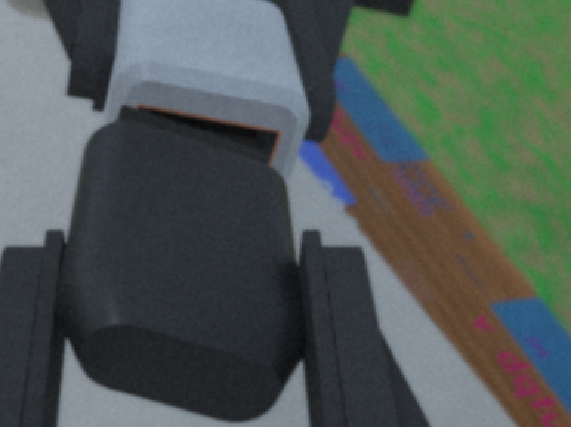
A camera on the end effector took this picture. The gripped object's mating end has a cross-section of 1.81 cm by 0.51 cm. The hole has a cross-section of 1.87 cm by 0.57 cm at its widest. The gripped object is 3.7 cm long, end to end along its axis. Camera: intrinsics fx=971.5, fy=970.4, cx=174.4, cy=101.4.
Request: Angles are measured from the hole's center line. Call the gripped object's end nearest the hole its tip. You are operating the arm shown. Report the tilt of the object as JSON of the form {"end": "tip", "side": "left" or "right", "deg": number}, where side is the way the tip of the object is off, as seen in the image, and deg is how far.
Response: {"end": "tip", "side": "right", "deg": 2.2}

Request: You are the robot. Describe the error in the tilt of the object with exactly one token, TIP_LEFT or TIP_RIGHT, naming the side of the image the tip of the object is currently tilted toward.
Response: TIP_RIGHT

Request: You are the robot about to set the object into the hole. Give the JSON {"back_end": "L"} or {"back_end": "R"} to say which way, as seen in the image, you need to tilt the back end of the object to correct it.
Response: {"back_end": "R"}

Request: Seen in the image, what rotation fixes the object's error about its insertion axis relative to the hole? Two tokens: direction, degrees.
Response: anticlockwise 8.3

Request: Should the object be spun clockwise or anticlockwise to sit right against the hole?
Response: anticlockwise

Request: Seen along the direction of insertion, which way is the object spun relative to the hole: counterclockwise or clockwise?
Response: It's spun clockwise.

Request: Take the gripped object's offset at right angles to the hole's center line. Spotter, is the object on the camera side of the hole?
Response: Yes

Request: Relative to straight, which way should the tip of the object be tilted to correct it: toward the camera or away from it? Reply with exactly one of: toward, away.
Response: away

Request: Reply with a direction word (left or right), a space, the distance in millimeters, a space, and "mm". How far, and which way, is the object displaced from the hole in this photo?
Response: left 2 mm

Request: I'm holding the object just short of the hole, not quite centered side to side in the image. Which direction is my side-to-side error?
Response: Leftward.

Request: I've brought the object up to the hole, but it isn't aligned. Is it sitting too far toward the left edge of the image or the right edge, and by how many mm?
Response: The left edge, 2 mm

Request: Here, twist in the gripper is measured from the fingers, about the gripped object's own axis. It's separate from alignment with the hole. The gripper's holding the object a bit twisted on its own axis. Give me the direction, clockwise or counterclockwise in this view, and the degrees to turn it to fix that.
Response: Counterclockwise, 21.1°
